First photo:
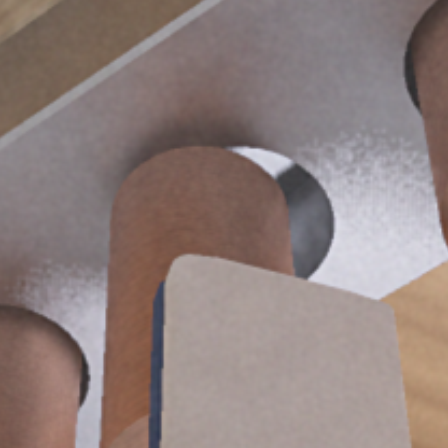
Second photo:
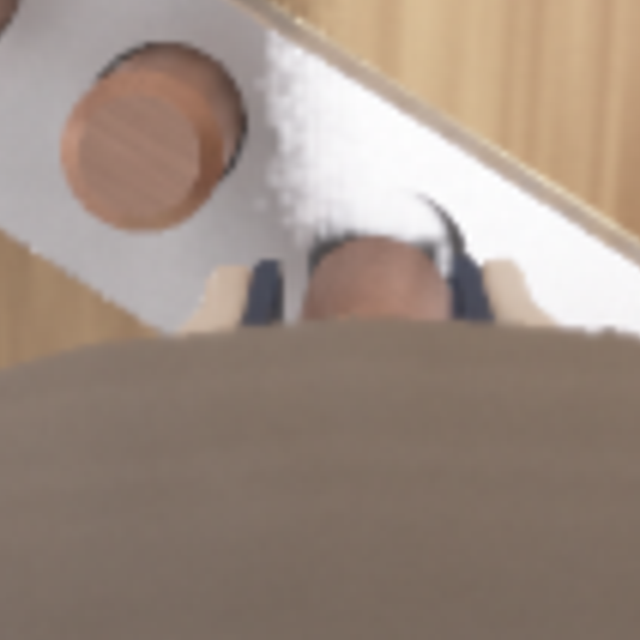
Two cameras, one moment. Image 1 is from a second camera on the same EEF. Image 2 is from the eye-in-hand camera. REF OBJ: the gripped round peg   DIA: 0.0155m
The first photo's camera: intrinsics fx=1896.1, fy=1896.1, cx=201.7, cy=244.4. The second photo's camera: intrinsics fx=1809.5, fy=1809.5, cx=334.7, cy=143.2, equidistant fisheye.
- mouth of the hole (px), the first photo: (237, 228)
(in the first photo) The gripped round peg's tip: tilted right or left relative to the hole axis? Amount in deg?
left, 1°
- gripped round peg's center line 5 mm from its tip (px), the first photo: (200, 241)
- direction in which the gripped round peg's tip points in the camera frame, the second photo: [0.05, -0.14, 0.99]
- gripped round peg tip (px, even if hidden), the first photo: (199, 208)
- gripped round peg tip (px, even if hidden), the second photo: (377, 303)
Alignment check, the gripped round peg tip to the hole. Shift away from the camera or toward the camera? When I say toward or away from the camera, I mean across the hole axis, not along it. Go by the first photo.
away
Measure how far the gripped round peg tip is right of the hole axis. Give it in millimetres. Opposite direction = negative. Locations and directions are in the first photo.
-3.3
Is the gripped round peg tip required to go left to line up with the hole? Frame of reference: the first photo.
no
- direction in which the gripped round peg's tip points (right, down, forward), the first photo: [-0.01, -0.58, 0.82]
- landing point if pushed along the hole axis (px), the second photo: (377, 302)
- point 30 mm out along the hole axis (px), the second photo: (394, 336)
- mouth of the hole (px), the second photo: (389, 266)
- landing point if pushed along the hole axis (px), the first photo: (199, 206)
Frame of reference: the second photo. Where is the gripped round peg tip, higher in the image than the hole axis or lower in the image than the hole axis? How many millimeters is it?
lower, 4.0 mm
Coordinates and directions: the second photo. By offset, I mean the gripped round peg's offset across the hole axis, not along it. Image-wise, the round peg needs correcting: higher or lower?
Higher
